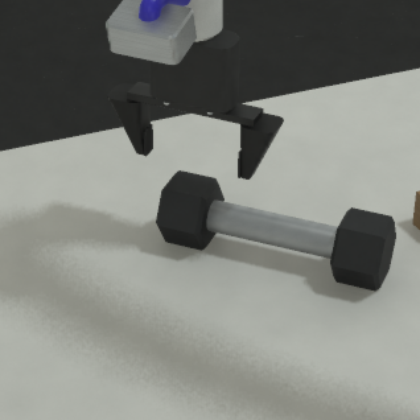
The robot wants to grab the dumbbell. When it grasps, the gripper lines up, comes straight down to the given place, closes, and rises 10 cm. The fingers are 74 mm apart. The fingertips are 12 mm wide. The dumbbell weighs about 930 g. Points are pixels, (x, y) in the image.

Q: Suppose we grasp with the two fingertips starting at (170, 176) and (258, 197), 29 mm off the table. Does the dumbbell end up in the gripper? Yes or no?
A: No
